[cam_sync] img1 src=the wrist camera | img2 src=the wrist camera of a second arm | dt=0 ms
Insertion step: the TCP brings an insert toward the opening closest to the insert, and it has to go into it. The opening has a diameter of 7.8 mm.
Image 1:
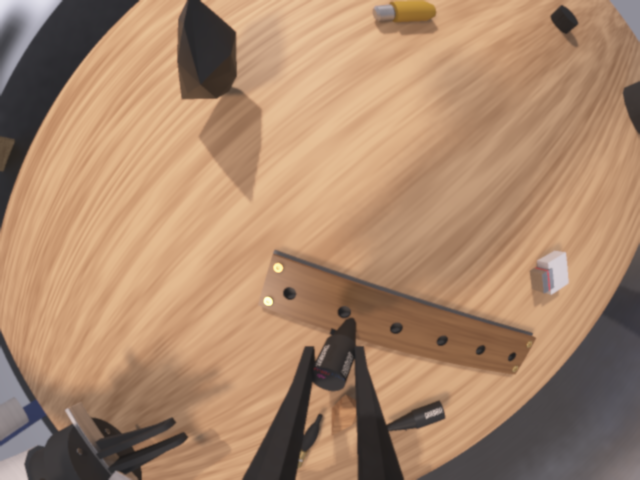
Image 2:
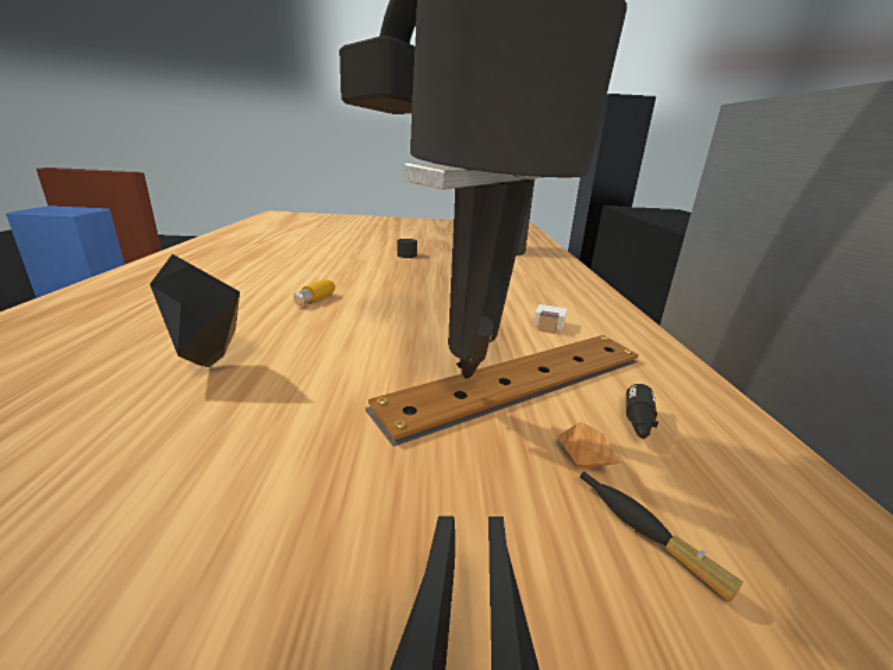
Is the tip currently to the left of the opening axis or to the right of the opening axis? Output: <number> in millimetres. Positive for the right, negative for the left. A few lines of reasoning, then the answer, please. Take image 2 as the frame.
Tip at [466, 376], opening at [460, 394]
Gap along the axis ≈ 10.7 mm
Pushed straight in, it lands at [464, 391]
Its miss has a component of 3.3 px to the right
Scale that way ≈ 1.75 px/mm
Offset = 3.3 / 1.75 = 1.9 mm
Final answer: 1.9

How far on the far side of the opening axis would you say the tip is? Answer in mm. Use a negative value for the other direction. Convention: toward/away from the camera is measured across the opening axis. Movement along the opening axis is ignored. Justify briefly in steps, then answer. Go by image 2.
Image 2: tip at [466, 376], opening at [460, 394]
Image 1: tip at [351, 319], opening at [344, 312]
Let g be the gap along the axis, d the offset away from image 2's camera, and s the offset to the right in image 2
s ≈ 1.9 mm
In image 2 it looks 10.7 mm out along the axis: 0.81 g + 0.58 d = 10.7
In image 1 it looks 4.0 mm across the axis (right is positive): 0.86 d + 0.52 s = 4.0
Solving: g = 10.7 mm, d = 3.5 mm
Final answer: 3.5

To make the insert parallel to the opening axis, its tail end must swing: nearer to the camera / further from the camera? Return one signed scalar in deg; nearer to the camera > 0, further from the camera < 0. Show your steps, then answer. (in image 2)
Tip at [466, 376]
10 mm back along its center line: [468, 365]
If it were straight, that would be at [468, 361]
The difference has a component of 3.1 px nearer to the camera
At about 0.95 px/mm, that's 3.1 / 0.95 = 3.3 mm
Its tail end leans asin(3.3 / 10) = 19° that way, so its tip points further from the camera
Final answer: -19

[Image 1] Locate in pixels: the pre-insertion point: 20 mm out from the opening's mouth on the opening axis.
[344, 328]

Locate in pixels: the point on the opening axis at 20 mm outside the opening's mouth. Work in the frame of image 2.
[464, 365]

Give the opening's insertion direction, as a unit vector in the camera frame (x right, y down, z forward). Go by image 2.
[-0.09, 0.88, 0.47]

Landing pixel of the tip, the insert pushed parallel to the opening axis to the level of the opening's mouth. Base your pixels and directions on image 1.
[351, 311]

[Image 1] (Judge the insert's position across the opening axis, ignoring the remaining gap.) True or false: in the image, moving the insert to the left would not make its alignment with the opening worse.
True
